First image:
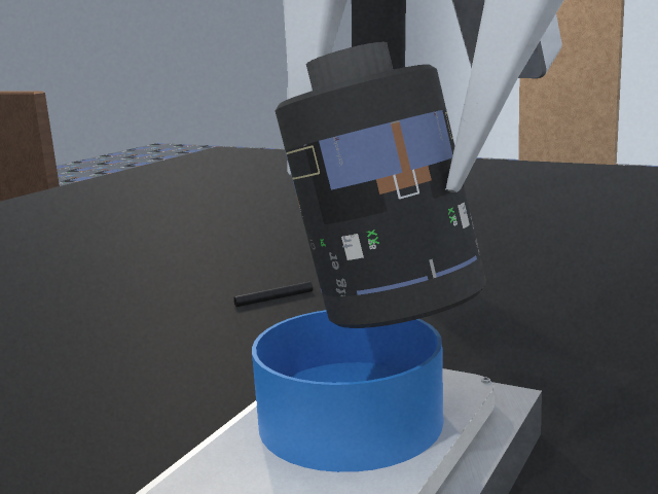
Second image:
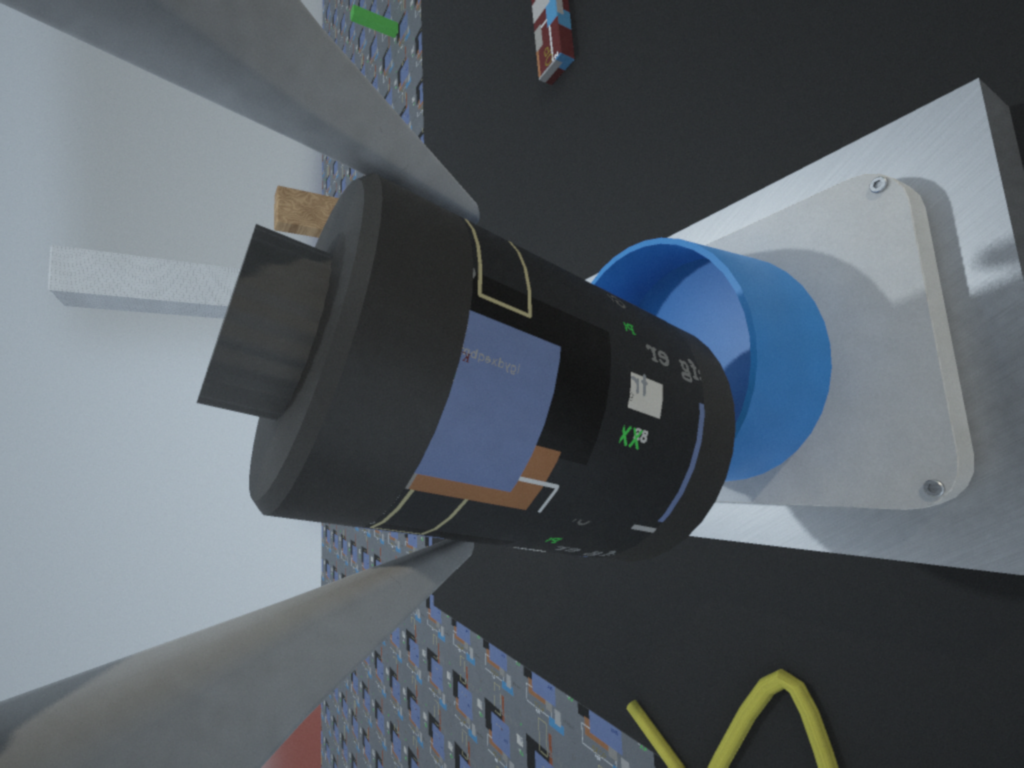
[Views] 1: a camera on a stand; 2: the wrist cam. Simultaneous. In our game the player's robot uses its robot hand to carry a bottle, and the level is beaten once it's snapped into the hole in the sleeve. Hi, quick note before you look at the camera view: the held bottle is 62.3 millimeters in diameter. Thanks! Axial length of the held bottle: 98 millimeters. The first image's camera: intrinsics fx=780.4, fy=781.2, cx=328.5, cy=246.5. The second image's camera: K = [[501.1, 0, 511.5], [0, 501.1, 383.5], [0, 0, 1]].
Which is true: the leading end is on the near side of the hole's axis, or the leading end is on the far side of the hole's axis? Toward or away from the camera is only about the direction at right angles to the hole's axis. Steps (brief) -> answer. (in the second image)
The second image: leading end at (632, 438), hole at (641, 364)
The first image: leading end at (407, 303), hole at (346, 342)
Let g be the gap along the axis, d the offset away from the second image's camera, and s the offset downward in the second image
s ≈ 21.2 mm
In the second image it looks 0.9 mm out along the axis: 0.69 g + 0.72 d - 0.07 s = 0.9
In the first image it looks 13.6 mm out along the axis: 0.92 g - 0.32 d - 0.24 s = 13.6
Solving: g = 16.1 mm, d = -12.1 mm
Final answer: Near side
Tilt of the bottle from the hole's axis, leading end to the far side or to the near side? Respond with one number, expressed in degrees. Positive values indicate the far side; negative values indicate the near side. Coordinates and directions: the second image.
1
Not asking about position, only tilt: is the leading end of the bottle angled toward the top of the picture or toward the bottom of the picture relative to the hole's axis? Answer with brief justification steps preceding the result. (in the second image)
Leading end at (632, 438)
50 mm back along its center line: (471, 388)
If it were straight, that would be at (462, 446)
The difference has a component of 58.0 px toward the top of the picture
At about 4.66 px/mm, that's 58.0 / 4.66 = 12.4 mm
Its tail end leans asin(12.4 / 50) = 14° that way, so its leading end points toward the bottom of the picture
Final answer: Down
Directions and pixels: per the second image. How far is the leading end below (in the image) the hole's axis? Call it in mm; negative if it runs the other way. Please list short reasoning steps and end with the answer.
Leading end at (632, 438), hole at (641, 364)
Gap along the axis ≈ 16.0 mm
Pushed straight in, it lands at (673, 436)
Its miss has a component of 72.2 px toward the bottom of the picture
Scale that way ≈ 3.4 px/mm
Offset = 72.2 / 3.4 = 21.2 mm
Final answer: 21.2
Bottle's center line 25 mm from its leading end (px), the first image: (392, 241)
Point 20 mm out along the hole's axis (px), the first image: (344, 294)
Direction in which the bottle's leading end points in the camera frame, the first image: [0.24, 0.96, 0.12]
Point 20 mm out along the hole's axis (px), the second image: (590, 361)
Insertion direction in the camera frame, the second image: [0.85, 0.02, 0.53]
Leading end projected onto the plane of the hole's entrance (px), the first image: (408, 341)
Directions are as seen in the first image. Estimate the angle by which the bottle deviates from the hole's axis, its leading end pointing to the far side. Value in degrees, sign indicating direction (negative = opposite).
-9
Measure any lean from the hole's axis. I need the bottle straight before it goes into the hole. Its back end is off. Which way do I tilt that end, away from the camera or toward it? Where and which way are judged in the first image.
Toward the camera.
